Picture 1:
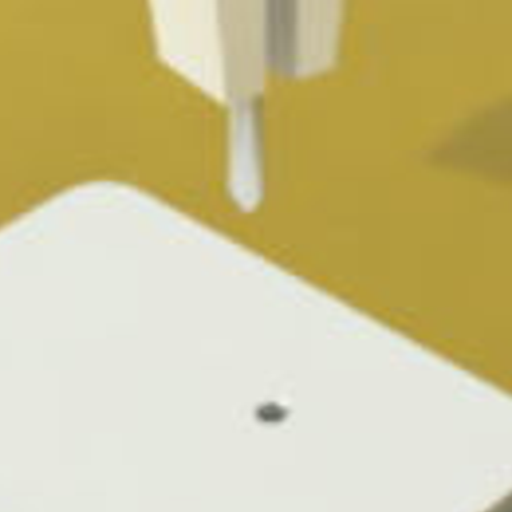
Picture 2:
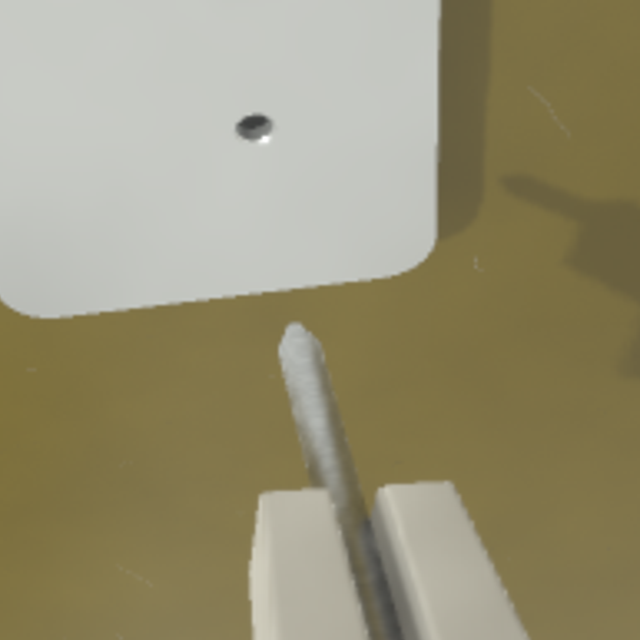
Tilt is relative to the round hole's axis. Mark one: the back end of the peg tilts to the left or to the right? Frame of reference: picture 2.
right
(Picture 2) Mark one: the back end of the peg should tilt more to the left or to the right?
left
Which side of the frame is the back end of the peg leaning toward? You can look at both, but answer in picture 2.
Right
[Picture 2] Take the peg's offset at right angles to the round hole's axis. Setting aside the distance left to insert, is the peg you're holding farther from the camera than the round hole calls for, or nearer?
Nearer
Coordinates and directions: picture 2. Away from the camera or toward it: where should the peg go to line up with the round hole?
Away from it
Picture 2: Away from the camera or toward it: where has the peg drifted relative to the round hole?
Toward it
